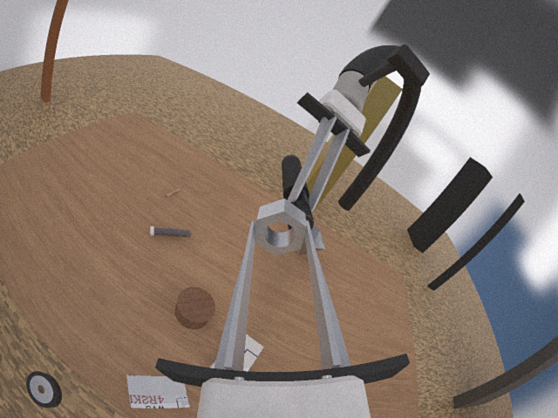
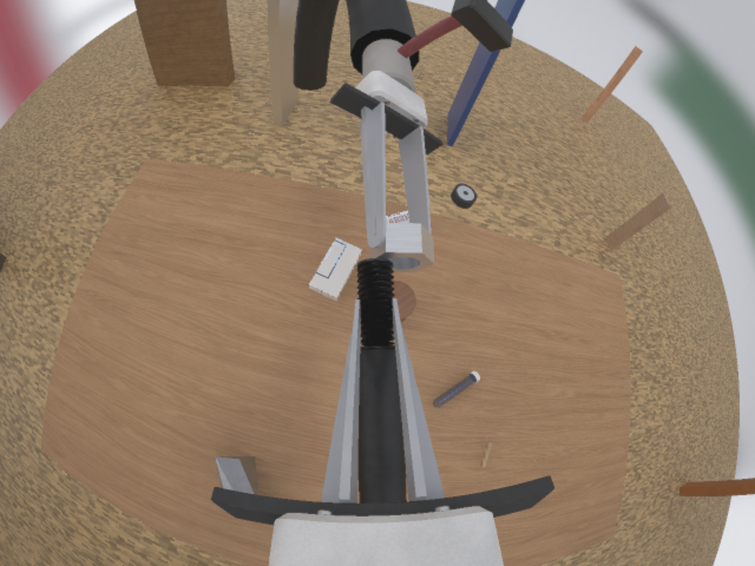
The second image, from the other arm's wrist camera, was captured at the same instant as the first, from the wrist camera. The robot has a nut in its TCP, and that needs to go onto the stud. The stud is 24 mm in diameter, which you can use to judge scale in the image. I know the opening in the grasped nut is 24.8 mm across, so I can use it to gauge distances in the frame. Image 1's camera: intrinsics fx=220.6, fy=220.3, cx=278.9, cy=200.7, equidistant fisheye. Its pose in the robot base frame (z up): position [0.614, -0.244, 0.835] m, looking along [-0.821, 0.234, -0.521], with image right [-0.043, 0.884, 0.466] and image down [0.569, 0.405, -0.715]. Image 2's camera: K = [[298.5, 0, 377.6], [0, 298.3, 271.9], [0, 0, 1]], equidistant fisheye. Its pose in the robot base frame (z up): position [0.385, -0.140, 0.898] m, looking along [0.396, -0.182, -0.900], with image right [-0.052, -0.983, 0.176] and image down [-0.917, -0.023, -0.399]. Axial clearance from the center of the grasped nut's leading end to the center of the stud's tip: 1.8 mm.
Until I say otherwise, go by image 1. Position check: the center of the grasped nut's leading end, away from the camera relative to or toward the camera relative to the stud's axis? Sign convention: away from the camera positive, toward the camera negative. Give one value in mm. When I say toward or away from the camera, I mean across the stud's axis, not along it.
-8
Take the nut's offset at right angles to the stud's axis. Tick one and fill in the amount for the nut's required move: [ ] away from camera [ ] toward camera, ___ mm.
Away from camera, 8 mm
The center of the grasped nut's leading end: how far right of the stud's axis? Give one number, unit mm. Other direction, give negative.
-17
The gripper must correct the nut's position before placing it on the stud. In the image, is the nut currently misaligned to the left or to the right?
To the left
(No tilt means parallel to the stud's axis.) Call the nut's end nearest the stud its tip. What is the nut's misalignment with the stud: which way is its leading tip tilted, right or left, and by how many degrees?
Right, 3 degrees
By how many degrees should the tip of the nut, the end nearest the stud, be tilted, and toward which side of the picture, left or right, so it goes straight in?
3° to the left
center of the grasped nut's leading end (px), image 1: [280, 220]
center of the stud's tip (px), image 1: [301, 225]
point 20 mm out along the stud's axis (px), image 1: [303, 239]
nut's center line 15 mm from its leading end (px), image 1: [279, 231]
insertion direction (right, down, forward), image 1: [-0.01, -0.49, 0.87]
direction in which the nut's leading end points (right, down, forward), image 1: [0.04, -0.47, 0.88]
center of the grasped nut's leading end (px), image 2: [401, 263]
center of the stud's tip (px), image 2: [375, 263]
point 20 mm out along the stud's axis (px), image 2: [374, 235]
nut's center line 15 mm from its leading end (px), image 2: [401, 242]
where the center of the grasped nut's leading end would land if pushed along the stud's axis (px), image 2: [401, 266]
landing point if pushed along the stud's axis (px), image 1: [280, 219]
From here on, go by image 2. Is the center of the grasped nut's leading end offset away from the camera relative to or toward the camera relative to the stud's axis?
away
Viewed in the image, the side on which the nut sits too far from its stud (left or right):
Right
